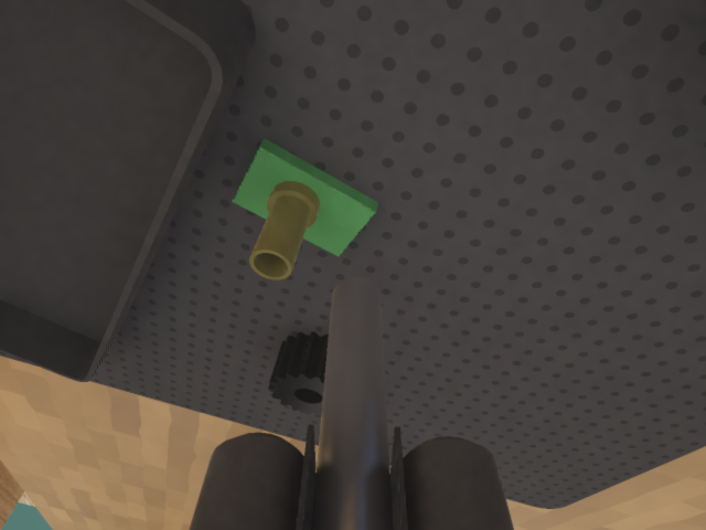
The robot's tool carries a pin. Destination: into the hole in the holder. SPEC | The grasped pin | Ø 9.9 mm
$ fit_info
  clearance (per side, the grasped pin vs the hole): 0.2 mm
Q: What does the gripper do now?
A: Tilt the pin's back end 4° left and 16° to the far side, pivoting on its tip. Move the pin 21.7 mm left and 34.1 mm to the far side. Then push it straight in.
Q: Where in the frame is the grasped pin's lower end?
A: (356, 297)
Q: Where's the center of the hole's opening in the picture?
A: (270, 265)
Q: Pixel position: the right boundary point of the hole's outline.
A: (287, 270)
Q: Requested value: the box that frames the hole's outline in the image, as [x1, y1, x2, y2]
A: [253, 252, 287, 277]
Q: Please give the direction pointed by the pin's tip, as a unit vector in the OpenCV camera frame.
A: [0.02, -0.55, 0.84]
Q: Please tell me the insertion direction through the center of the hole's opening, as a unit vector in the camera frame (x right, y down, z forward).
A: [0.17, -0.72, 0.67]
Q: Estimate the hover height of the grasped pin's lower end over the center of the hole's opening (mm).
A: 29.5
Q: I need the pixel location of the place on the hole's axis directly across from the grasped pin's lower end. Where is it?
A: (237, 350)
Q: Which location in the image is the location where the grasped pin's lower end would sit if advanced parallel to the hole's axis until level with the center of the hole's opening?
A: (376, 204)
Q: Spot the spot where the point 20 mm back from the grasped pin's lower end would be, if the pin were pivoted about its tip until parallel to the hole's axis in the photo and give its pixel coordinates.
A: (337, 385)
